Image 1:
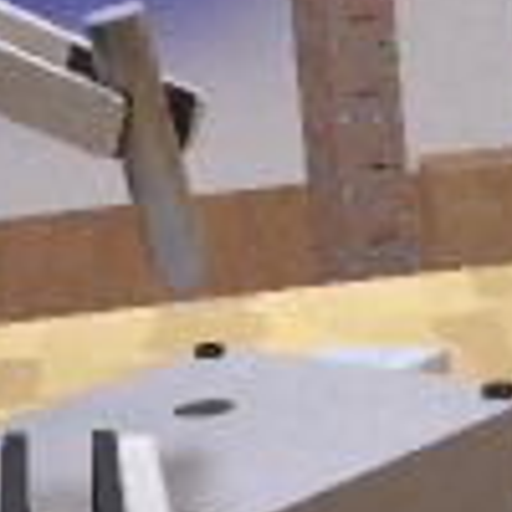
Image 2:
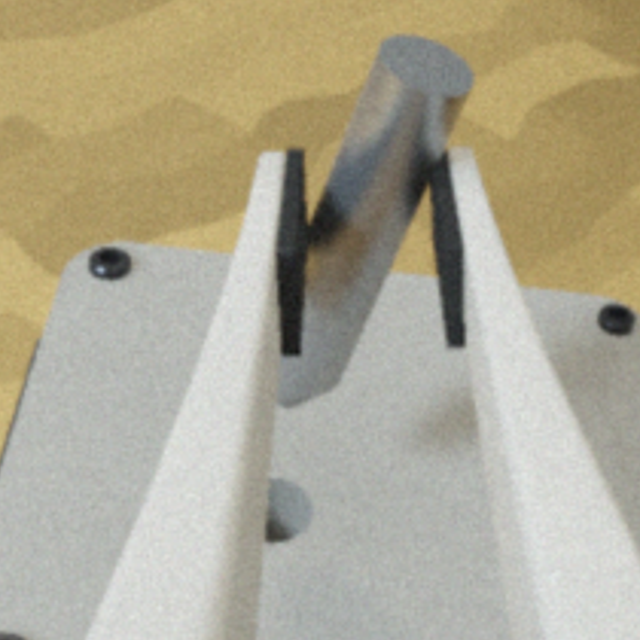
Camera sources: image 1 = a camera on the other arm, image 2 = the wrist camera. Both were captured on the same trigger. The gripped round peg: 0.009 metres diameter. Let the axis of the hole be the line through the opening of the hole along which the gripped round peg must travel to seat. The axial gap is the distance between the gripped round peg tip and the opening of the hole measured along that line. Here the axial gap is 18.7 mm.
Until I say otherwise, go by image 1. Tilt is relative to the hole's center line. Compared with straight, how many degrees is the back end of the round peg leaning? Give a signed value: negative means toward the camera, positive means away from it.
-8°

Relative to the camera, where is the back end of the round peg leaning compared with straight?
Toward the camera

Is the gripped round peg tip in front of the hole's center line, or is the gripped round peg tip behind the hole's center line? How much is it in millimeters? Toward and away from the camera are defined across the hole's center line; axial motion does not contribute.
0.7 mm behind

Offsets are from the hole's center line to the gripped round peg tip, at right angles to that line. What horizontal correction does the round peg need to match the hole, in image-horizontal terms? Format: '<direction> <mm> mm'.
right 0.8 mm

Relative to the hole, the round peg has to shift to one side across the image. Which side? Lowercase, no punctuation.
right

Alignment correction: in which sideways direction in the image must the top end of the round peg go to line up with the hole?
Right
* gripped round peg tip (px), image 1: (185, 288)
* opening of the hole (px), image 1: (204, 408)
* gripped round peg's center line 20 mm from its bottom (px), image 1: (153, 166)
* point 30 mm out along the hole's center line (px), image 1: (183, 216)
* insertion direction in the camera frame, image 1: [0.08, 0.94, 0.33]
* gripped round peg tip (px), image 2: (286, 398)
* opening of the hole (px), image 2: (270, 509)
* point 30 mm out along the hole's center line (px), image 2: (295, 312)
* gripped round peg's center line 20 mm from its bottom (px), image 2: (344, 260)
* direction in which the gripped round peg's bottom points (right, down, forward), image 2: [-0.40, 0.74, 0.53]
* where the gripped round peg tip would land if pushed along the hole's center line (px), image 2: (270, 517)
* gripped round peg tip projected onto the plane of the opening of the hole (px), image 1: (199, 408)

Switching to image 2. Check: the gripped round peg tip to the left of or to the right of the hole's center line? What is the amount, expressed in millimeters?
0.1 mm right
